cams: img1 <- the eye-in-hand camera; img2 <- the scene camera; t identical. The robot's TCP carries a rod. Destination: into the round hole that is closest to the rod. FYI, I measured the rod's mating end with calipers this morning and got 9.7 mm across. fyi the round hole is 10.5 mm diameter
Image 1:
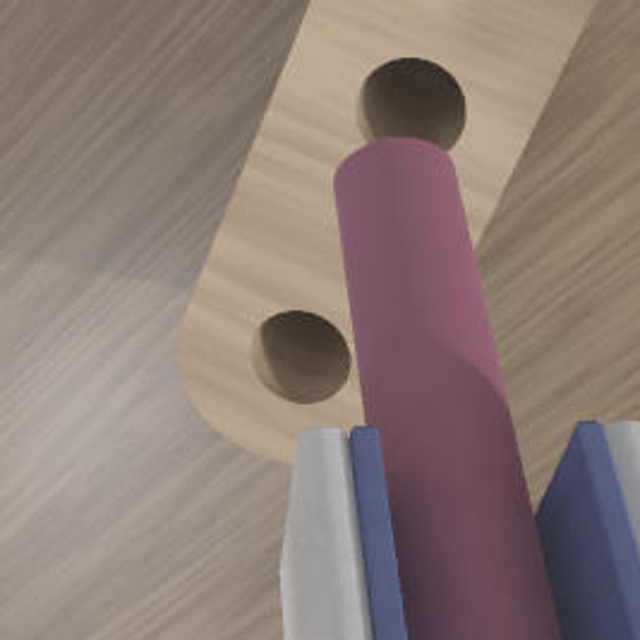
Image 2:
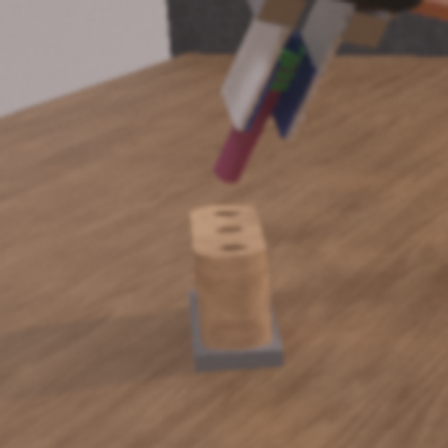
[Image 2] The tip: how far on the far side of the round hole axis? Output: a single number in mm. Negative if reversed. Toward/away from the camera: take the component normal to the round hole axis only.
0.3
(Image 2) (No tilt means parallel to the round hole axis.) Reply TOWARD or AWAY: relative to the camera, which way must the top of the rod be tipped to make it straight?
AWAY
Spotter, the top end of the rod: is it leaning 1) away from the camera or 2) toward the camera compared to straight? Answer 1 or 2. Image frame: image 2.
2
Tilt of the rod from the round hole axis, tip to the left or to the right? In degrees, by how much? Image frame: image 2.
Left, 24°
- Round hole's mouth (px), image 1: x=410, y=111
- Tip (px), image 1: x=391, y=165
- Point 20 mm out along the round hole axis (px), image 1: x=389, y=174
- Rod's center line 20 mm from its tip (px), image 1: x=430, y=384
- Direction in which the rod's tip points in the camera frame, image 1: [-0.02, -0.73, 0.69]
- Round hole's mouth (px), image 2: x=229, y=229
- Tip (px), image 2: x=224, y=176
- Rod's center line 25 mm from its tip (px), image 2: x=251, y=120
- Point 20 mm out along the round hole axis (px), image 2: x=224, y=172
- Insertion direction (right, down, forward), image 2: [0.02, 0.94, 0.35]
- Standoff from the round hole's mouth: 18.3 mm
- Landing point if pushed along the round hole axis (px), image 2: x=228, y=229
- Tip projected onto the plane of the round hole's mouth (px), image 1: x=410, y=108
